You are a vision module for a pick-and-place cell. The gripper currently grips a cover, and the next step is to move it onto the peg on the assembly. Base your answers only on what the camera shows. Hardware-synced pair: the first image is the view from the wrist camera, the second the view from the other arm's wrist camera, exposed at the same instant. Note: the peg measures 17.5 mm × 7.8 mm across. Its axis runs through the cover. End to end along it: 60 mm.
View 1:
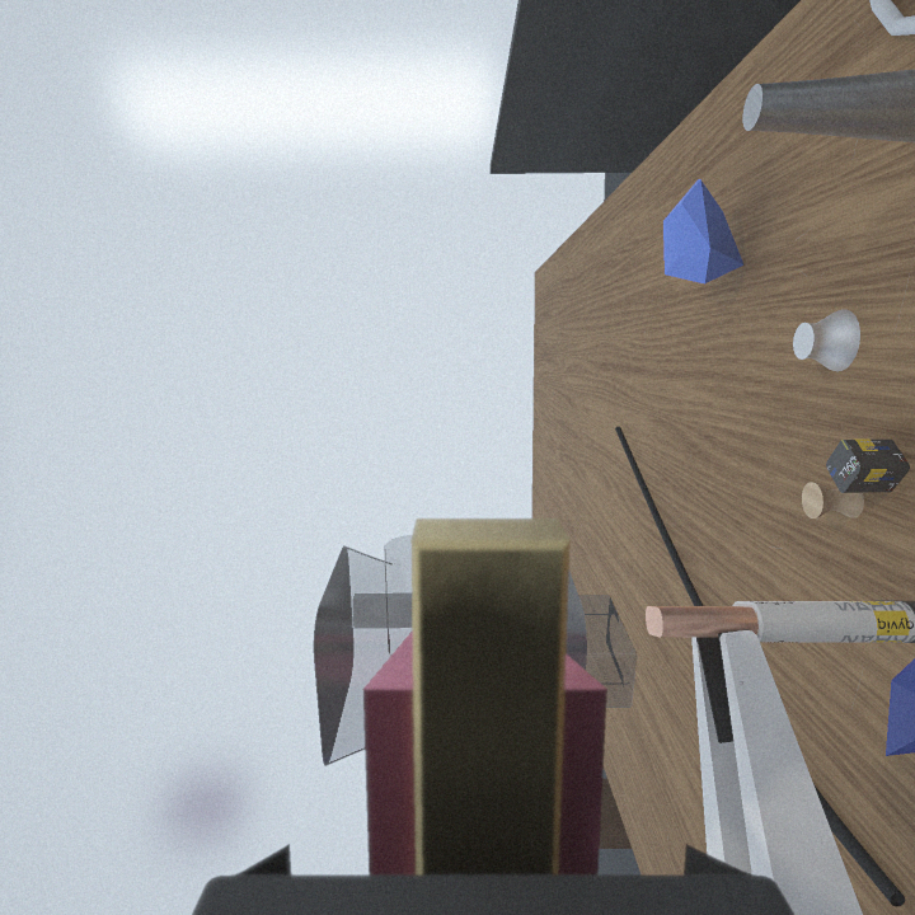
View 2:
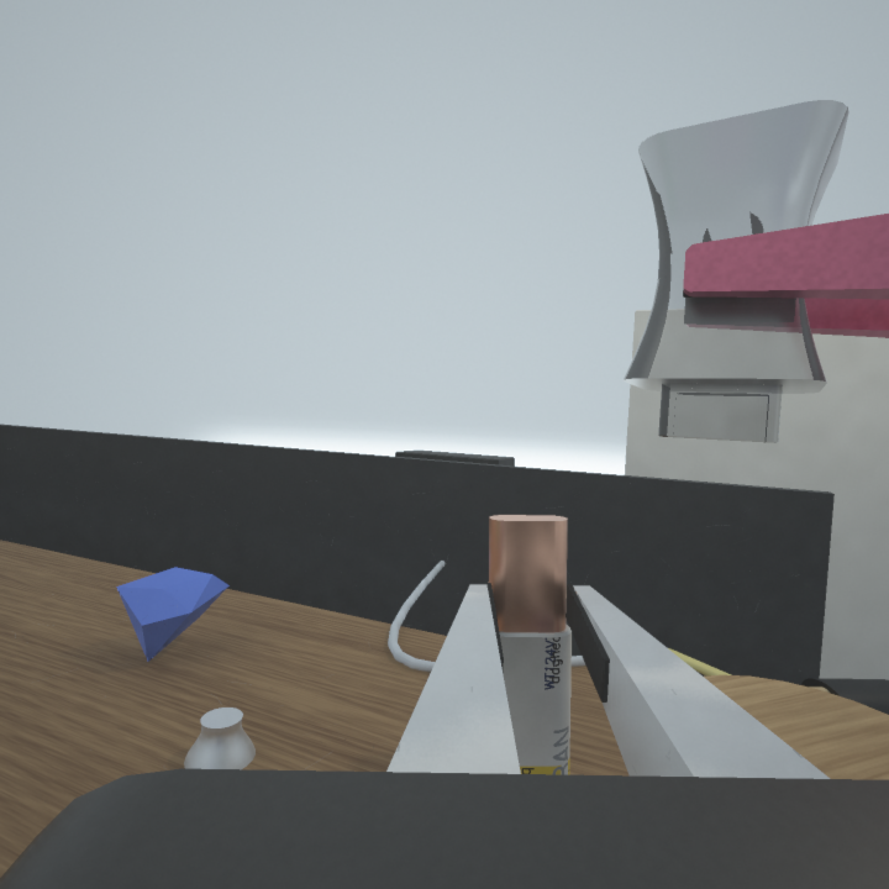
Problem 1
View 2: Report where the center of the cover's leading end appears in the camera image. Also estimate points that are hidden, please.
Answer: (717, 439)

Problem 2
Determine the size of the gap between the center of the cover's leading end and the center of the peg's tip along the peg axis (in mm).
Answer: 18.0 mm

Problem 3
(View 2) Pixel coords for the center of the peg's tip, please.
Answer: (528, 518)

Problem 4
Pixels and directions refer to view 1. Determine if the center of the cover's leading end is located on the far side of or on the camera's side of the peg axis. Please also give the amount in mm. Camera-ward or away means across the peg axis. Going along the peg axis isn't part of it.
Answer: camera's side, 40.1 mm

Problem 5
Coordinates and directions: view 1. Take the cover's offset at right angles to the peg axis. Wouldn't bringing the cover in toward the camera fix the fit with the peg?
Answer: No

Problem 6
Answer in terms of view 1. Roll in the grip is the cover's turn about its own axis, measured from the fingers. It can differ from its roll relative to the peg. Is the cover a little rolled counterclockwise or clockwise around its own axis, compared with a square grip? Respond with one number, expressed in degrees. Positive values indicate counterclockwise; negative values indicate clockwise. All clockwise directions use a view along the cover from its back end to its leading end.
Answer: -7

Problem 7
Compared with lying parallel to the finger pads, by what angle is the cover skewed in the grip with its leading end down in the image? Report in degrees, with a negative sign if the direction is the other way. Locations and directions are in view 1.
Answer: 0

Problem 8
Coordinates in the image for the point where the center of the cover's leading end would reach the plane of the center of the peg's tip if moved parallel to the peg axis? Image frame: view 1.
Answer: (706, 647)

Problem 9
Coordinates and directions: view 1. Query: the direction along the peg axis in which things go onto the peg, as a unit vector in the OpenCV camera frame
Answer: [1.00, -0.01, -0.05]

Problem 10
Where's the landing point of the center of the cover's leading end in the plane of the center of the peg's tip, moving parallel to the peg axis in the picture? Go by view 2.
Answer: (715, 522)

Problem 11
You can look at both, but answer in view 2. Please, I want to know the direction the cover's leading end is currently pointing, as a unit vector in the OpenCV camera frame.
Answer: [-0.06, 1.00, 0.04]

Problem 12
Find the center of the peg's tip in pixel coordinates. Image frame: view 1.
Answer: (653, 621)

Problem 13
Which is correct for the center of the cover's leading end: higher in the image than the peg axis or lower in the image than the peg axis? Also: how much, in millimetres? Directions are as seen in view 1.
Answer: lower, 6.1 mm

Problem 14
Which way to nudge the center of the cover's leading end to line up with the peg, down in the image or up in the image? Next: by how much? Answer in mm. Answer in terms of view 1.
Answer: up, 6.1 mm

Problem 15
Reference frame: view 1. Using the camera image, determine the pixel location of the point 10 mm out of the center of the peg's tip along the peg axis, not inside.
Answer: (617, 621)

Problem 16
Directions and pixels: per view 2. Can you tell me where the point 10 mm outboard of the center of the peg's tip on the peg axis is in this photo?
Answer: (528, 473)

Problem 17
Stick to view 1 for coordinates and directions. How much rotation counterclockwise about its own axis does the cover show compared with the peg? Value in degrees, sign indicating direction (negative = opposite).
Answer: -30

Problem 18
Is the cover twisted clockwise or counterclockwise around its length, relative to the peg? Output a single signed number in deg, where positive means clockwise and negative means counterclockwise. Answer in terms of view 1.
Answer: +30

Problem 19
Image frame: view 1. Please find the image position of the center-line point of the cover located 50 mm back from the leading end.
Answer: (384, 647)

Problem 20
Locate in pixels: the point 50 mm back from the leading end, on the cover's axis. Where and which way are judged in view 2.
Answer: (734, 206)

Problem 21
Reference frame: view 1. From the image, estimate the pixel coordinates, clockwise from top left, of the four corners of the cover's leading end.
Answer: (609, 593), (638, 654), (632, 709), (605, 641)

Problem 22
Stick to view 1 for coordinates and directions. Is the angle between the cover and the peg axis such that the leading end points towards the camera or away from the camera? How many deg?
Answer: away, 3°

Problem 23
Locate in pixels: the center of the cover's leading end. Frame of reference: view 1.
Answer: (620, 647)

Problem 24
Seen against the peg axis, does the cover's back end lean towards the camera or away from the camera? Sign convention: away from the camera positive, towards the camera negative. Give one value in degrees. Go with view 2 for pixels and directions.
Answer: +1

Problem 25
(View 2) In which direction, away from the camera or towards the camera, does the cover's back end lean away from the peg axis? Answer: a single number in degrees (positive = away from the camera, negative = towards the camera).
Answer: +1
